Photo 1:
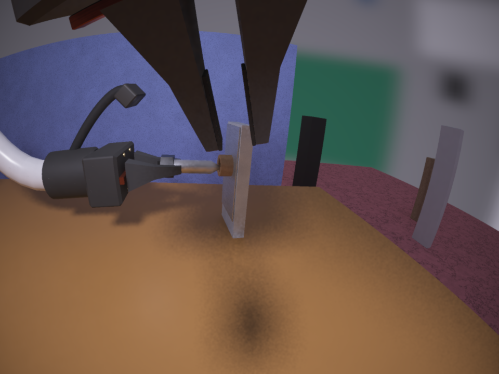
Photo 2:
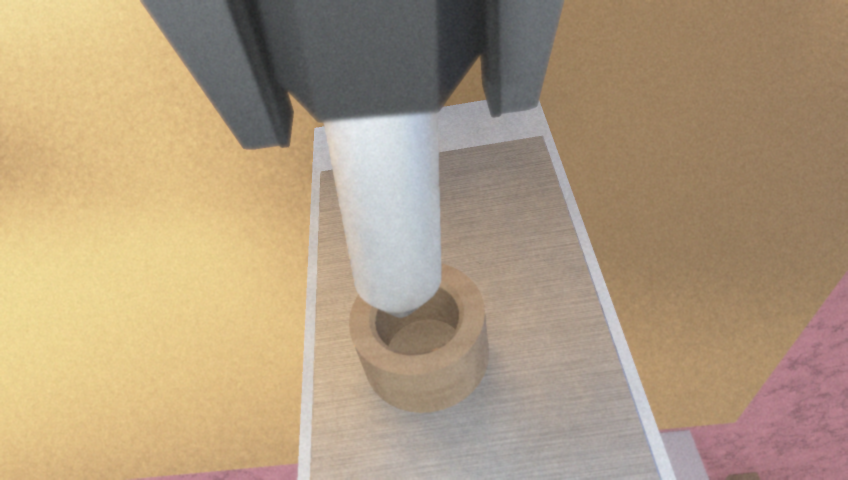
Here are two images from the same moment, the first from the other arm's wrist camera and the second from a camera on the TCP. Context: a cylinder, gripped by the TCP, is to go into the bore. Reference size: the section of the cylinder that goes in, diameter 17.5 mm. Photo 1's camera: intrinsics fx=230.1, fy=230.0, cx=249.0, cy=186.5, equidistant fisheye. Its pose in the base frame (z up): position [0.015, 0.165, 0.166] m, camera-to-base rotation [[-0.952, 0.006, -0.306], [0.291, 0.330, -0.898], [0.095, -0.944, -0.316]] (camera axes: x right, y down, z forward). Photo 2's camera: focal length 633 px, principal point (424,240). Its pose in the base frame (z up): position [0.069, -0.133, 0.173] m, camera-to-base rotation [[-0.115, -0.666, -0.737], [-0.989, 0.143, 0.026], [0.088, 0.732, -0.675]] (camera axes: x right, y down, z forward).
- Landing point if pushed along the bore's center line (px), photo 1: (219,167)

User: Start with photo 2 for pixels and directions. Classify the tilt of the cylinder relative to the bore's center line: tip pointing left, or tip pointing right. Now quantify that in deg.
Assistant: Left, 5°

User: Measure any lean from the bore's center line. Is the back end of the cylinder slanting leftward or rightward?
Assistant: It slants rightward.
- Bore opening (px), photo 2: (416,313)
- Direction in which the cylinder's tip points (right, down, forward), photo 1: [0.97, 0.02, 0.24]
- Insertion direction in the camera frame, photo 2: [0.13, 0.66, 0.74]

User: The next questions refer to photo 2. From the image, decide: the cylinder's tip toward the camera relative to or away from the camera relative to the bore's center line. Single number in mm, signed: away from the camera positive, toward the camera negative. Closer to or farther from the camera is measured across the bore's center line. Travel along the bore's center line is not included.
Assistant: 2.5

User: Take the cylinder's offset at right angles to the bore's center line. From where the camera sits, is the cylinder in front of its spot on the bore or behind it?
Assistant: behind
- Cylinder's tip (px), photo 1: (219,167)
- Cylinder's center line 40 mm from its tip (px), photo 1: (188,166)
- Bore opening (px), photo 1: (219,165)
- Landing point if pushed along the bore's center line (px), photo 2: (401,307)
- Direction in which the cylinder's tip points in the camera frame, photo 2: [0.04, 0.67, 0.74]
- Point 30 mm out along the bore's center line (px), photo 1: (196,165)

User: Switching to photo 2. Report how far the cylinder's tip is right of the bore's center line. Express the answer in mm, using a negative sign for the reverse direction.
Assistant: -2.7
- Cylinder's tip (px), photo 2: (401,306)
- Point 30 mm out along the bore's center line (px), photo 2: (391,214)
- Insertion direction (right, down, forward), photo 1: [0.95, -0.01, 0.32]

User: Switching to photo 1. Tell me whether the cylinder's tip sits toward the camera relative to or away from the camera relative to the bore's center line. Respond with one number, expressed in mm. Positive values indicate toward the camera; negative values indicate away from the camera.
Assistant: 2.4
